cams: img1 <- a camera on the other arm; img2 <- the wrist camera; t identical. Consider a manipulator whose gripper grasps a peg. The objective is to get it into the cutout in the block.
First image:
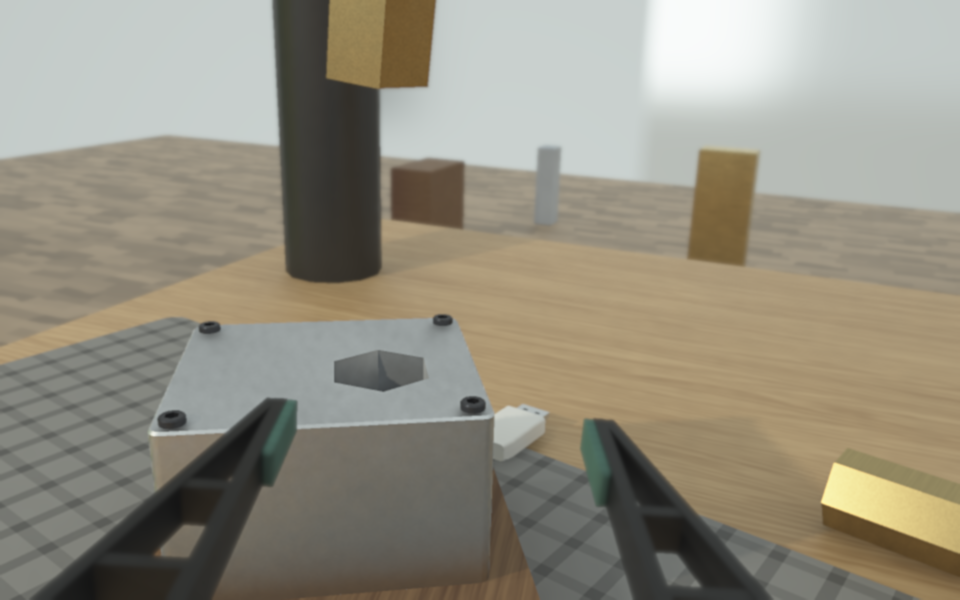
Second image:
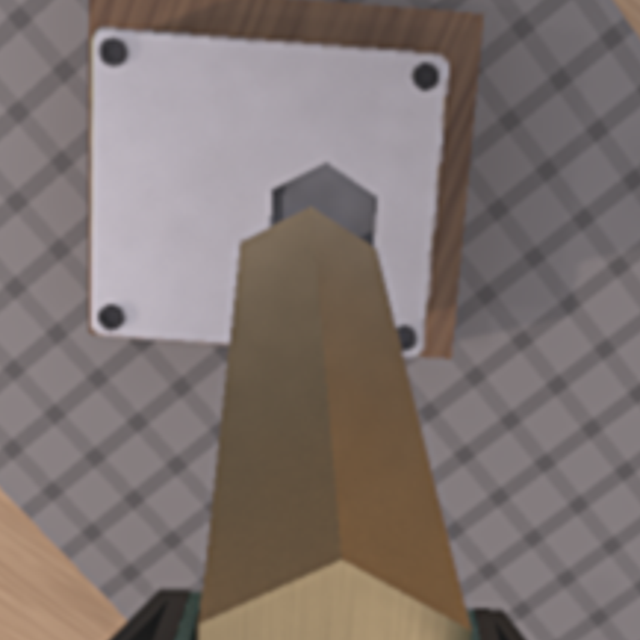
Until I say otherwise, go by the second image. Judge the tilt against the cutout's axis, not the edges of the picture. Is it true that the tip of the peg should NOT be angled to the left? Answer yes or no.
yes

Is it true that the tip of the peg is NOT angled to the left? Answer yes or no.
no

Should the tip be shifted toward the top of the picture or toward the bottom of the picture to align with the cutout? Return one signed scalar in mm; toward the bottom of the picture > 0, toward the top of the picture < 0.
0.0

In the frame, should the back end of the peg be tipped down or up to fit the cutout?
up

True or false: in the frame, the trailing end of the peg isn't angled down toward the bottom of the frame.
False
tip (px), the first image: (376, 76)
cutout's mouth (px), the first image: (380, 369)
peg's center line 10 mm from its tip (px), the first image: (379, 37)
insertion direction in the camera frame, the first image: [-0.02, 0.95, 0.32]
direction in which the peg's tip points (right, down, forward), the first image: [-0.12, 0.90, 0.42]
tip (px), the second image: (306, 283)
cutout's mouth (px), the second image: (323, 224)
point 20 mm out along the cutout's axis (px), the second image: (320, 235)
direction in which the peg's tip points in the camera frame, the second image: [-0.08, -0.43, 0.90]
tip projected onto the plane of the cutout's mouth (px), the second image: (323, 224)
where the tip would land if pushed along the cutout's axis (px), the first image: (380, 369)
